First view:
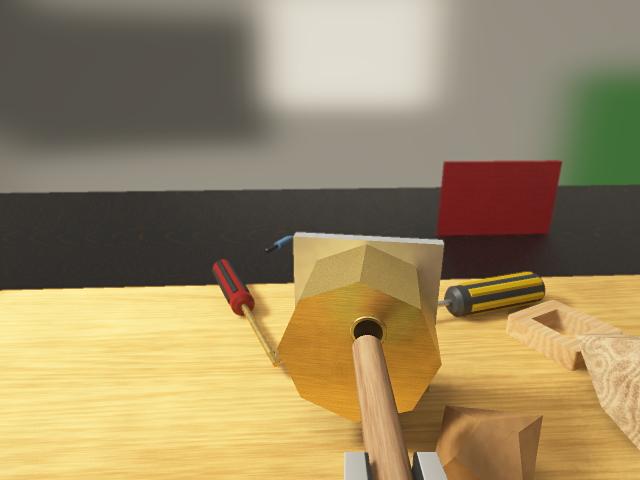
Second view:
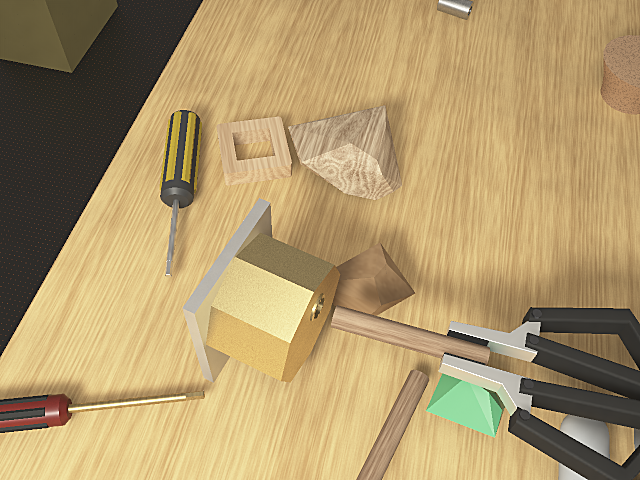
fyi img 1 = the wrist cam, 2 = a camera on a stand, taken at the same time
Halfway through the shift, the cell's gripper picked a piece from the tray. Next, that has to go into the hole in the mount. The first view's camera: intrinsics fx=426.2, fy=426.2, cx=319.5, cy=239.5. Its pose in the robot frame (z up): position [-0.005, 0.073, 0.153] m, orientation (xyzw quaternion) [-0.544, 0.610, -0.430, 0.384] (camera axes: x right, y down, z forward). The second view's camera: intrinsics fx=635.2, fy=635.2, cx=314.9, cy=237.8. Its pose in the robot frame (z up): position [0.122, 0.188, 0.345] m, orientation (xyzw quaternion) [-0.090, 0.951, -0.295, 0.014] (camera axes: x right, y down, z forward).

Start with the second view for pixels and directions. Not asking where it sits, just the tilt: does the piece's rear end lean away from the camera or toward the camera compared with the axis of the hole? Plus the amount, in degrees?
Away, 4 degrees
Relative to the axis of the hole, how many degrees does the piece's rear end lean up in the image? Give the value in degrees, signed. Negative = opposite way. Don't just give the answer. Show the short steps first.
Tip at (334,316)
50 mm back along its center line: (431,343)
If it were straight, that would be at (427,358)
The difference has a component of 15.5 px up in the image
At about 2.06 px/mm, that's 15.5 / 2.06 = 7.5 mm
Its rear end leans asin(7.5 / 50) = 9° that way, so its tip points down in the image
Answer: +9
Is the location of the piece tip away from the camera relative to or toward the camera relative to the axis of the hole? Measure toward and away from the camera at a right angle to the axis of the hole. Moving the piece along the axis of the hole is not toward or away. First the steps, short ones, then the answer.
The second view: tip at (334,316), hole at (319,308)
The first view: tip at (366,348), hole at (368,333)
Let g be the gap along the axis, d the offset away from the second view's camera, and s the offset downward in the second view
s ≈ 0.6 mm
In the second view it looks 8.4 mm out along the axis: 0.98 g + 0.18 d = 8.4
In the first view it looks 5.7 mm out along the axis: 0.53 g + 0.74 d + 0.42 s = 5.7
Solving: g = 8.3 mm, d = 1.4 mm
Answer: Away
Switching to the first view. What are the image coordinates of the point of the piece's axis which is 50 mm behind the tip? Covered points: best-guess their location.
(385,452)
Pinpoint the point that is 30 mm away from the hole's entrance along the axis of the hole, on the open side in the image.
(362,380)
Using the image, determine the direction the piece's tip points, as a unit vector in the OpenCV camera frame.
[0.00, -0.33, 0.94]
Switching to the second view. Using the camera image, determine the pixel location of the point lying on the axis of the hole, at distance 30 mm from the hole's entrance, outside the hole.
(373,332)
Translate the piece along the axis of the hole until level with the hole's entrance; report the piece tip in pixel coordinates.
(319,309)
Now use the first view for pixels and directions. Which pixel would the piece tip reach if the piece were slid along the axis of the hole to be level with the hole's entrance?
(368,336)
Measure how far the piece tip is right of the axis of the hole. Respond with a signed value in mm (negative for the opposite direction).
+0.2
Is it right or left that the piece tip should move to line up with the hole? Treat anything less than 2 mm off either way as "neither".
neither
